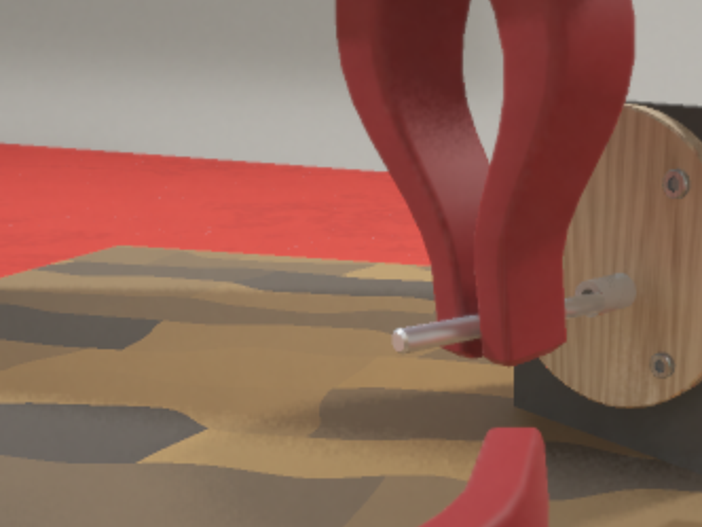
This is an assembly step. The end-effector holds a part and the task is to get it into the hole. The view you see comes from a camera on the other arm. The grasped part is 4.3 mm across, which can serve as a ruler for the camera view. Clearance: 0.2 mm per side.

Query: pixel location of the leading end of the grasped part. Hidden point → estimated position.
(599, 302)

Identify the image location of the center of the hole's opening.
(588, 299)

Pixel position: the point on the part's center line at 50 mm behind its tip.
(419, 337)

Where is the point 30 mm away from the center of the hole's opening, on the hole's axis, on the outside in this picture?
(491, 324)

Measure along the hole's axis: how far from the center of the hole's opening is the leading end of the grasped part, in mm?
0.2 mm

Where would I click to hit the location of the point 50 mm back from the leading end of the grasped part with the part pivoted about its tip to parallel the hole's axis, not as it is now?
(420, 349)

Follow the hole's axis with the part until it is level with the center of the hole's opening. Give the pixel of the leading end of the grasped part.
(599, 301)

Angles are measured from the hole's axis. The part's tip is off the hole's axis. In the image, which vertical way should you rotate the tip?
Up

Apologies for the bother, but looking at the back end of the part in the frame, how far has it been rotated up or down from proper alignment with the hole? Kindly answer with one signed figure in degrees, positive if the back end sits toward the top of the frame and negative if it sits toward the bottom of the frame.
+2°

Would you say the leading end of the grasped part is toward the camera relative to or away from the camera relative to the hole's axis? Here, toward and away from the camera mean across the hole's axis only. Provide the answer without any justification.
Toward

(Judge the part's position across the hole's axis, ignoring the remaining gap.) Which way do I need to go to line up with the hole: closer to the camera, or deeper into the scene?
Deeper into the scene.
